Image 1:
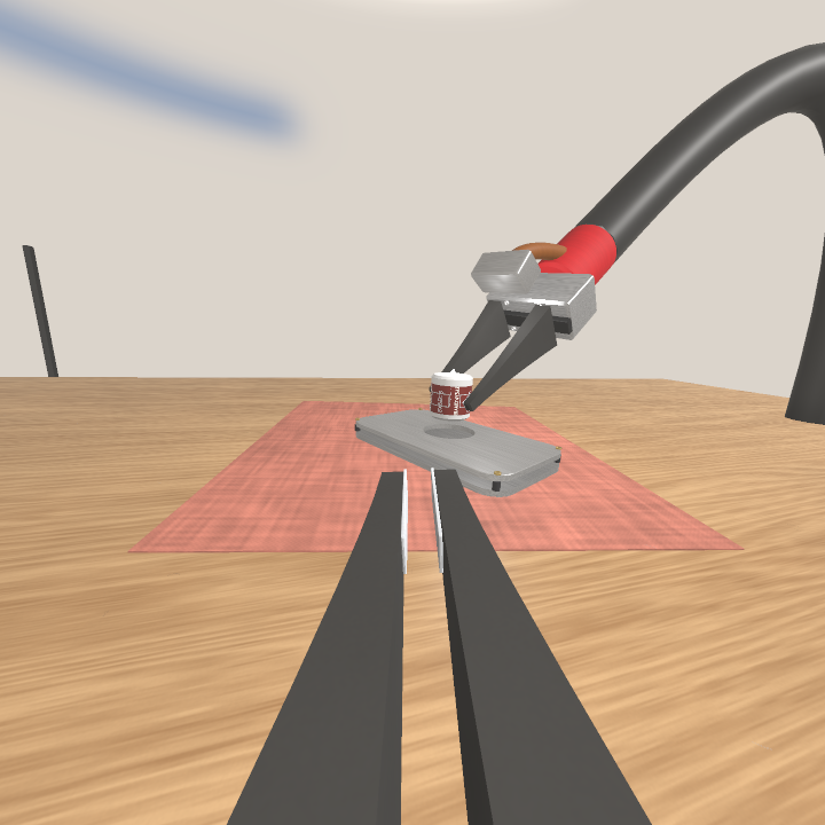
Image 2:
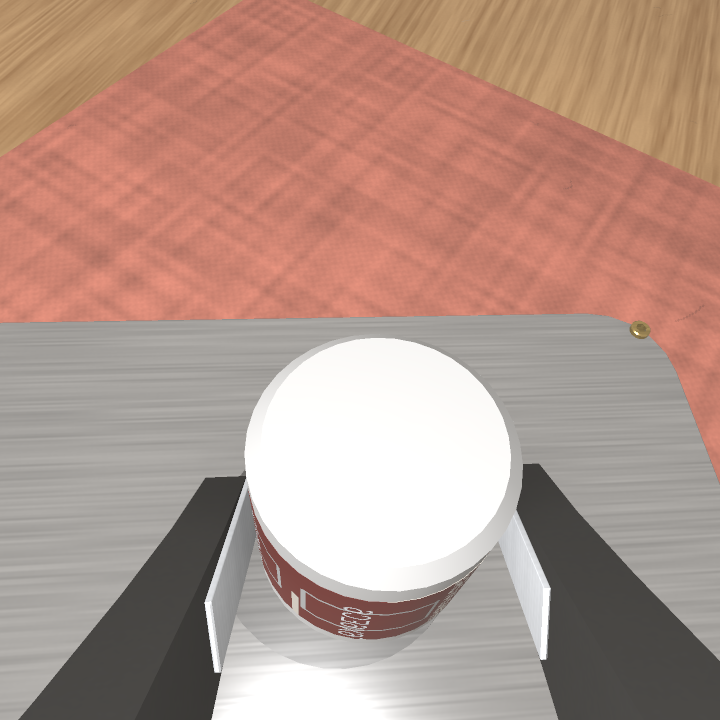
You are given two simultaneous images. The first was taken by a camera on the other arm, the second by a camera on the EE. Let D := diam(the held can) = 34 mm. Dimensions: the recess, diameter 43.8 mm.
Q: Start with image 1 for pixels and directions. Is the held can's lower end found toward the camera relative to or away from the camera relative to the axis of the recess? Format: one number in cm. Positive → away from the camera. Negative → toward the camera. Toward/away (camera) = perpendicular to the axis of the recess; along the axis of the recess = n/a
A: 0.5

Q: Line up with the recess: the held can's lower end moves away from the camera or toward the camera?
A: Toward

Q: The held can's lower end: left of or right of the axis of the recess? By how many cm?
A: 0.0 cm

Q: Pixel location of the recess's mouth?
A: (448, 430)

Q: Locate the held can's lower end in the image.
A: (449, 416)

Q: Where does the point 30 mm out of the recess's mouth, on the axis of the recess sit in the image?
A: (451, 395)

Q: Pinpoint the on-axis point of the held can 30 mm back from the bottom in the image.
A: (451, 381)

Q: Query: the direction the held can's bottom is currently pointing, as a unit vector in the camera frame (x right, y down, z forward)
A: [-0.04, 0.97, 0.23]

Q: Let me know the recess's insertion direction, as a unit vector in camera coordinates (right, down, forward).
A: [-0.04, 0.97, 0.23]

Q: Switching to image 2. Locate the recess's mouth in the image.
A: (338, 536)

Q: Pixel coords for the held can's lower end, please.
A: (363, 534)

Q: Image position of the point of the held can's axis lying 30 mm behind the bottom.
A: (382, 459)

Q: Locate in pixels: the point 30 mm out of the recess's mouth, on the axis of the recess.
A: (348, 471)

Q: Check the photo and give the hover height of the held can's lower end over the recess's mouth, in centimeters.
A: 1.1 cm

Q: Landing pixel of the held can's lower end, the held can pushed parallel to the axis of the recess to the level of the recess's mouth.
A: (358, 554)

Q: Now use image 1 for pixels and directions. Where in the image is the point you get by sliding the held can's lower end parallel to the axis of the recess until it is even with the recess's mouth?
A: (448, 429)
